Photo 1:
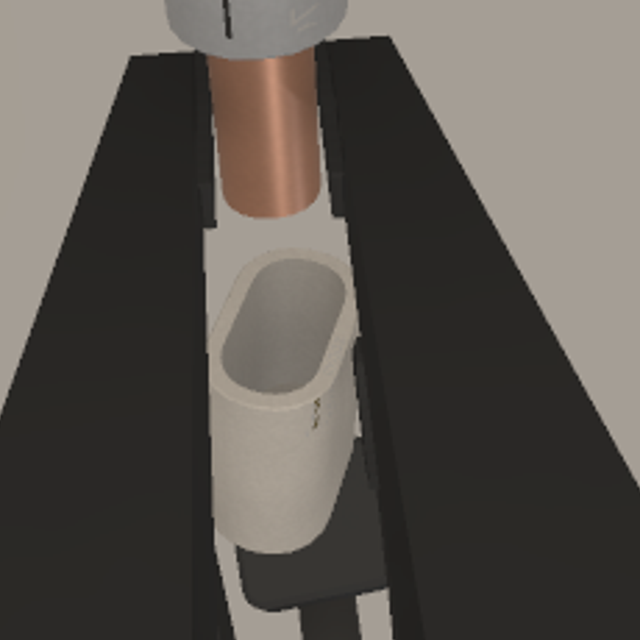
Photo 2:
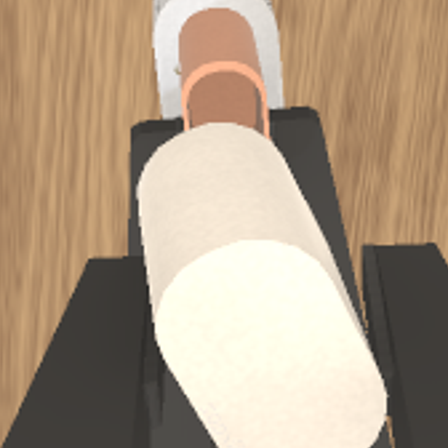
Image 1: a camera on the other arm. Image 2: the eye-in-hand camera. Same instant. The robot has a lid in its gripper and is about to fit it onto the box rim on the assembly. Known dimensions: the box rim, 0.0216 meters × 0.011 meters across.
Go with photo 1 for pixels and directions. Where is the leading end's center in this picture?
(284, 323)
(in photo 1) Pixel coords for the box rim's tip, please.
(268, 151)
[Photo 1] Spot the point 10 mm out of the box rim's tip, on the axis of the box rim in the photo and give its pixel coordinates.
(273, 215)
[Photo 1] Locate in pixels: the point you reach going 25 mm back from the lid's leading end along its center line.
(282, 447)
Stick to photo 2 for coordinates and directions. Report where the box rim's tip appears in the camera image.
(228, 140)
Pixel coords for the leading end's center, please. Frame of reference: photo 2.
(237, 234)
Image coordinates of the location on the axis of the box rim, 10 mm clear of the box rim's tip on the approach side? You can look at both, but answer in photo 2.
(231, 170)
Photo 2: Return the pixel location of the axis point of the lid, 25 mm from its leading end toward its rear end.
(268, 344)
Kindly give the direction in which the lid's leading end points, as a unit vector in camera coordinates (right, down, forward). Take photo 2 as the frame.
[-0.18, -0.47, 0.87]
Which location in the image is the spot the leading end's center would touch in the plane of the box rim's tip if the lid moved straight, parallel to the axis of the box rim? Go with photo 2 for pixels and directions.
(225, 138)
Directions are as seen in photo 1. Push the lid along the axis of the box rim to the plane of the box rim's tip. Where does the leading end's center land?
(271, 150)
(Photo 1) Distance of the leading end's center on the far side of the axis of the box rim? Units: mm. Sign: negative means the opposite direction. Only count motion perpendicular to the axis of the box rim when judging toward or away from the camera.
0.3
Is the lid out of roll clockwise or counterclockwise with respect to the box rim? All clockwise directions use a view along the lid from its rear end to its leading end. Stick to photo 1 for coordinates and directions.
Counterclockwise
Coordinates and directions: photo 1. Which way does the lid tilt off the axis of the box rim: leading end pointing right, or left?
Right
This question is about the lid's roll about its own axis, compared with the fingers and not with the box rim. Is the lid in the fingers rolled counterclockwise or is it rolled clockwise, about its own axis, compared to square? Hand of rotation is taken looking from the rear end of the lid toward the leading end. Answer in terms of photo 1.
Counterclockwise
